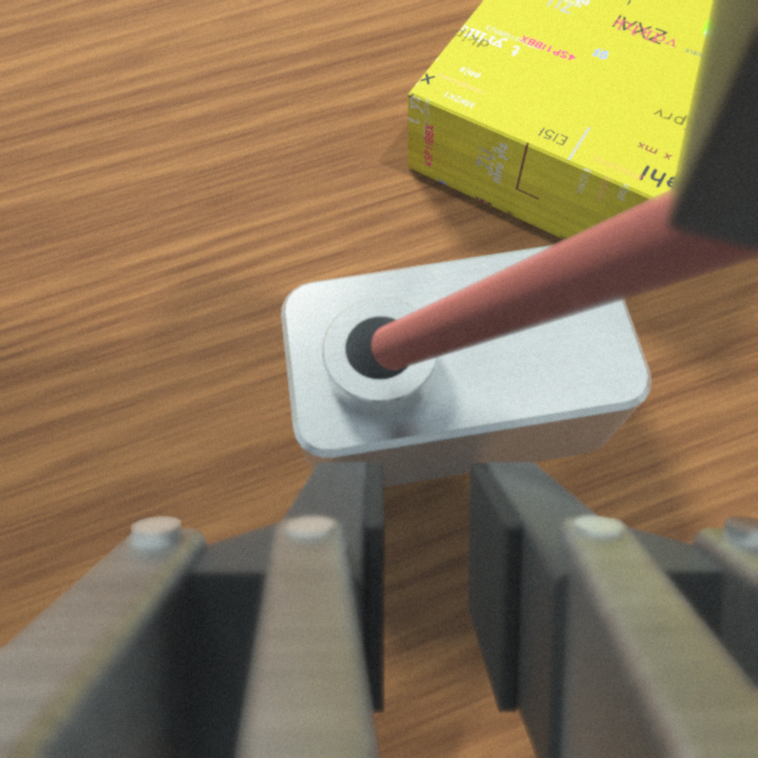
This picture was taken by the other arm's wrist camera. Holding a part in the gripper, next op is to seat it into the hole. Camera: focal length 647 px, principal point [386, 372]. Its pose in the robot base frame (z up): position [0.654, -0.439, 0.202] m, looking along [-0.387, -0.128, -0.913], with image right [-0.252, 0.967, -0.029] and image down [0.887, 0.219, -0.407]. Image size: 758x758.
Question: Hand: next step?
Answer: Tilt the part's back end 25° left and 18° farther from the camera, pivoting on its tip. Shift the part 2.3 mm left and 7.8 mm farther from the camera. Then slide it straight in.
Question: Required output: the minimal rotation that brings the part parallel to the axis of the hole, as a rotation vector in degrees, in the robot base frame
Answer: [29, -8, 0]
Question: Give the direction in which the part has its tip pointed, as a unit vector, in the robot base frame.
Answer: [-0.13, -0.48, -0.87]
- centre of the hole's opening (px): [380, 347]
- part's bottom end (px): [392, 347]
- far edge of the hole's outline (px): [378, 316]
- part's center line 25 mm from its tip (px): [463, 319]
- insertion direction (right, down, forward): [0.03, 0.41, 0.91]
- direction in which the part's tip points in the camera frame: [-0.41, 0.13, 0.90]
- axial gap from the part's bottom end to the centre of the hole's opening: 15.3 mm
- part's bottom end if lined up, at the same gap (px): [377, 310]
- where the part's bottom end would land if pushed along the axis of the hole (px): [394, 380]
